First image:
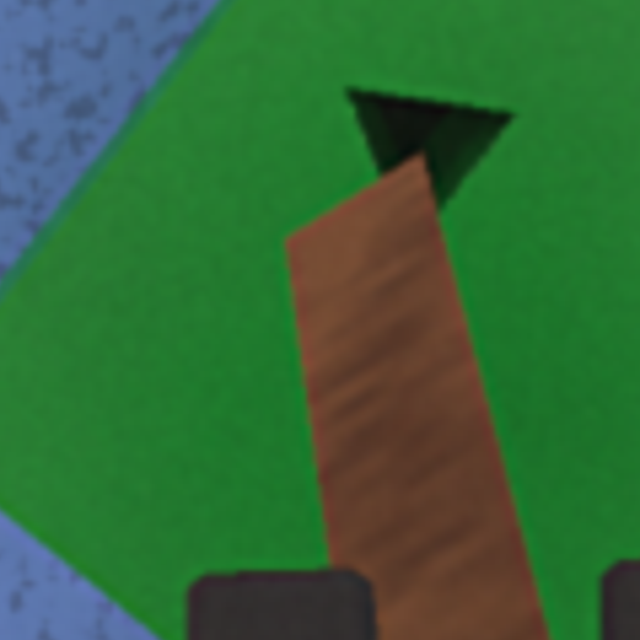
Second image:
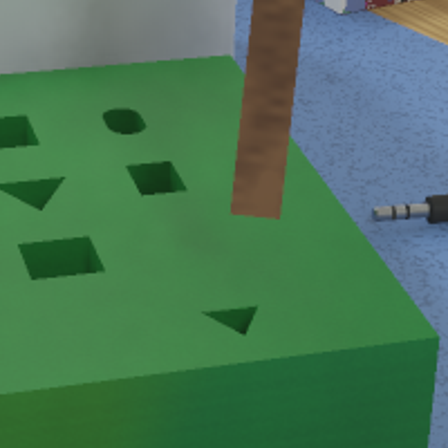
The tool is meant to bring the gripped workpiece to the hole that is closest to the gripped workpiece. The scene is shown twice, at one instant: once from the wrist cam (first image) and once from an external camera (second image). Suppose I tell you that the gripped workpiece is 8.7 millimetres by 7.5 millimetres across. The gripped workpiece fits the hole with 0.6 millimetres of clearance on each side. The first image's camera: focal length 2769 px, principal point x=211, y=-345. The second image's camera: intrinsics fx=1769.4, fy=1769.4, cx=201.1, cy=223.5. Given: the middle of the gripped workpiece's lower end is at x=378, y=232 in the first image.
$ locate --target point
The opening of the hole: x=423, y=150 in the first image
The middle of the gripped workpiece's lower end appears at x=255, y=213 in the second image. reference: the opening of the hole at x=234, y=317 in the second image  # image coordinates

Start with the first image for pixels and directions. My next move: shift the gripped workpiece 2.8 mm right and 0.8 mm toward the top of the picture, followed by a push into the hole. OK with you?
No. Swing the gripped workpiece's rear end 5 deg left and 14 deg toward the top of the picture, pivoting on its leading end. Turn it 41 deg clockwise, as seen from its rear end. Then make that move, and guide it straight in.
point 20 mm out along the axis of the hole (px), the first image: x=430, y=211
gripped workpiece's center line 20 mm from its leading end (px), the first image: x=418, y=419
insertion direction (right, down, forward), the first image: [0.06, 0.01, 1.00]
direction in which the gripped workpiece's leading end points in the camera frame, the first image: [-0.03, -0.23, 0.97]
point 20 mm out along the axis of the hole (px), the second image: x=238, y=220
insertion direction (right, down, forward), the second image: [-0.03, 0.88, 0.47]
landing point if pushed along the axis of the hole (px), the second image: x=250, y=320
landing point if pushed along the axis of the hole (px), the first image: x=377, y=162
